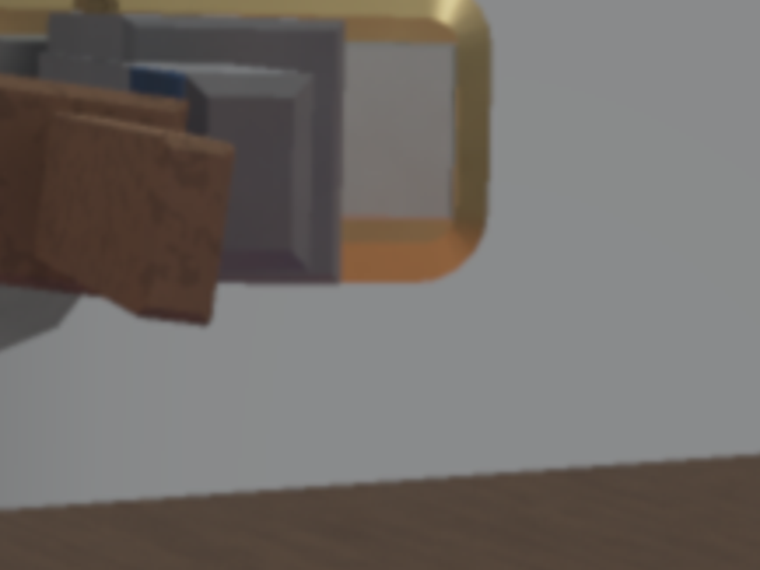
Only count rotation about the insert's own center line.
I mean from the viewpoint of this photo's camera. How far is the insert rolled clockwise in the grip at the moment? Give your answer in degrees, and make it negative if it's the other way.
7
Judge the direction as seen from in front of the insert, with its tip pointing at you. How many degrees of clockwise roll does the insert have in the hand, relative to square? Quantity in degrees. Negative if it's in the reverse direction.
7
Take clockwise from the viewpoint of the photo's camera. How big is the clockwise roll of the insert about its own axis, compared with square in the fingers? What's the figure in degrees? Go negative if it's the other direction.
7
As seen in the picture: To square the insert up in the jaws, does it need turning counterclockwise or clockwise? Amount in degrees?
counterclockwise, 7 deg
